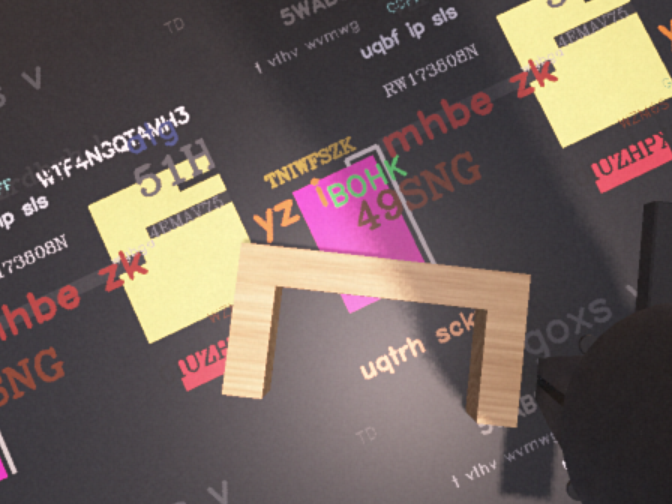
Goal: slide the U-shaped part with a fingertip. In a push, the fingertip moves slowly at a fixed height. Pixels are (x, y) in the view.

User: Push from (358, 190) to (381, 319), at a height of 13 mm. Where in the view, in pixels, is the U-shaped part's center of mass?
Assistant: (378, 310)

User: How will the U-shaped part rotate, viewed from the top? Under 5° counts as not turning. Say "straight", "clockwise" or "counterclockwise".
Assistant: straight
